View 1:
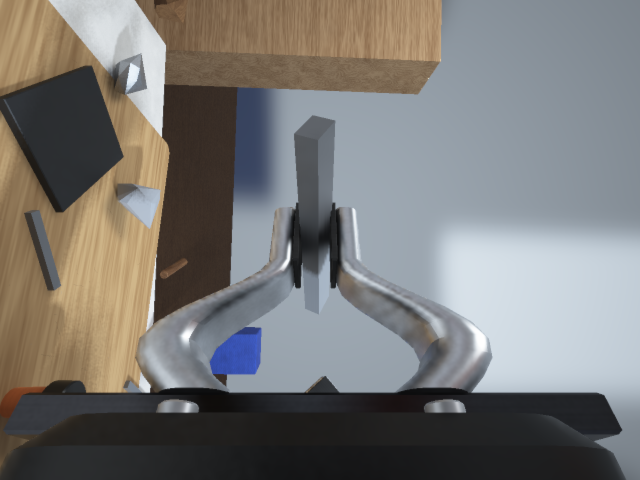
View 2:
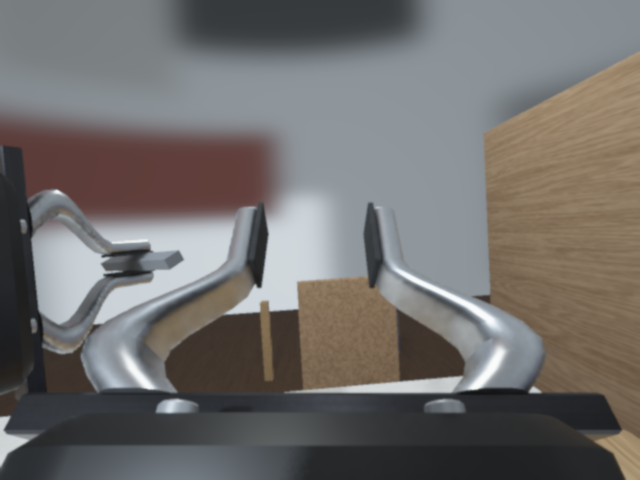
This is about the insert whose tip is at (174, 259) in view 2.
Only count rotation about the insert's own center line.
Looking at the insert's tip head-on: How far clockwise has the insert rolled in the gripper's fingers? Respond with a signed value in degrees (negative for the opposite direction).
-25
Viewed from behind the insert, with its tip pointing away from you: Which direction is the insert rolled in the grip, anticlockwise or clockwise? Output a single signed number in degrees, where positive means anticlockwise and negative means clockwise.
-25
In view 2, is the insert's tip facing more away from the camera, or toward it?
toward
